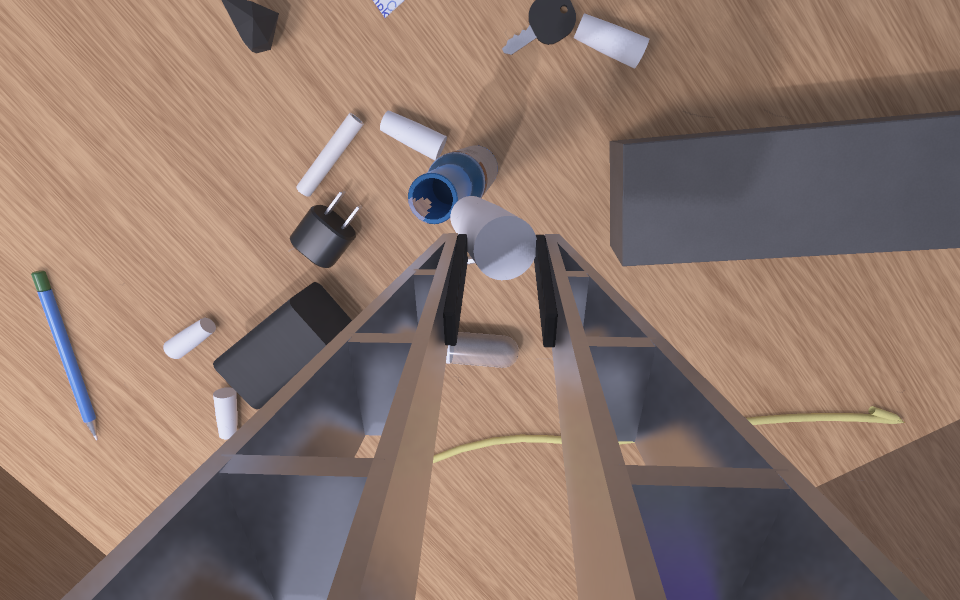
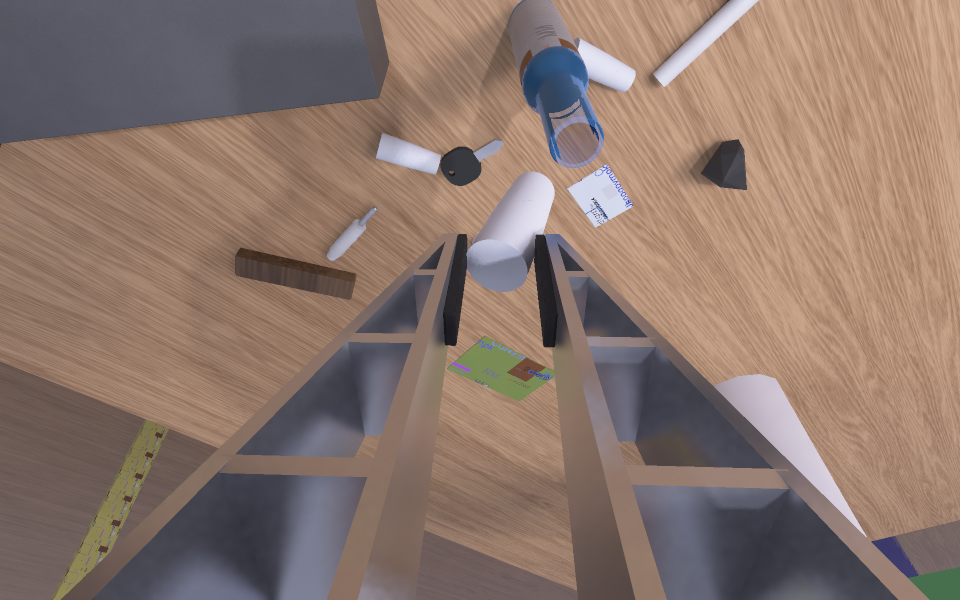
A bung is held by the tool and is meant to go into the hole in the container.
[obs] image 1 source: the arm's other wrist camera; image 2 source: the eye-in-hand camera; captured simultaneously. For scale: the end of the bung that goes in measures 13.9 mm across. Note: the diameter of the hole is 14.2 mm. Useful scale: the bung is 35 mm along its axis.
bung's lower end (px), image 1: (470, 216)
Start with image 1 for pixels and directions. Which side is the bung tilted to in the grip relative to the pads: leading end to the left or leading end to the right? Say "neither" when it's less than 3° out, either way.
left
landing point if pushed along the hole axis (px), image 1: (481, 202)
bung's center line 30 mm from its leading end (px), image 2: (502, 253)
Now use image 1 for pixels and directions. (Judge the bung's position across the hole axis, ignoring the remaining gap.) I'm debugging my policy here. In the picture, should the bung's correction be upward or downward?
Upward
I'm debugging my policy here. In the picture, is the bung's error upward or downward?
Downward
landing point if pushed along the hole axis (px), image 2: (524, 143)
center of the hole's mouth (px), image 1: (432, 199)
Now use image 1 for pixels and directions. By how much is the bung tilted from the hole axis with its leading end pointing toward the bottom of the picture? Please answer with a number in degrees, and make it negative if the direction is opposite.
-2
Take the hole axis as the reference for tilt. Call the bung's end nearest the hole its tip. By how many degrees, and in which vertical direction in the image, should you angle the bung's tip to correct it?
2° down
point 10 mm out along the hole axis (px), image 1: (426, 203)
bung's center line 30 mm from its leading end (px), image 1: (499, 242)
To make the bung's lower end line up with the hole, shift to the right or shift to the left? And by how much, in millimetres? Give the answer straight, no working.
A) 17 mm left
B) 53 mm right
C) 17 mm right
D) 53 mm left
A
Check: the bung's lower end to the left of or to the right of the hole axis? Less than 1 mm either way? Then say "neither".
right
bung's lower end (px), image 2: (533, 191)
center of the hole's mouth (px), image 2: (576, 143)
